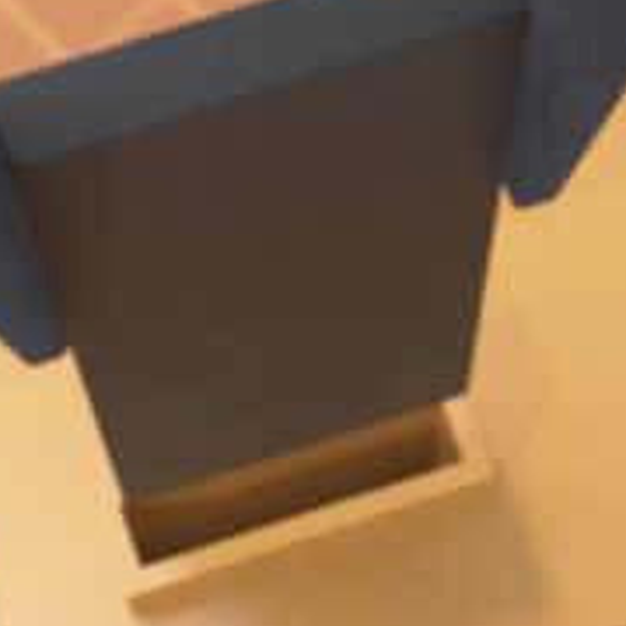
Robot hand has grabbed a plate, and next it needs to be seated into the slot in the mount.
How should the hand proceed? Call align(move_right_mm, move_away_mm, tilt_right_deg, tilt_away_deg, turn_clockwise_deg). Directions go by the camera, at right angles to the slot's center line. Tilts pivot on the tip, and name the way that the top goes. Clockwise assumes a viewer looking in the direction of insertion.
align(0.0, 0.1, 0, 0, 0)
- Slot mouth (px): [292, 483]
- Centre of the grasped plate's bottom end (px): [287, 422]
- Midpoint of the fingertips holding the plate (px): [282, 249]
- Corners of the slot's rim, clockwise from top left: [117, 504], [442, 398], [465, 461], [140, 569]
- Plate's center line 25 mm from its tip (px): [279, 314]
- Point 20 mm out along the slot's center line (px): [287, 413]
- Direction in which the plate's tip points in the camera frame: [-0.07, 0.14, 0.99]
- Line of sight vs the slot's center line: 15 deg
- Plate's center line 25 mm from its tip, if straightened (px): [279, 314]
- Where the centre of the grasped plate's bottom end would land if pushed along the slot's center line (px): [292, 484]
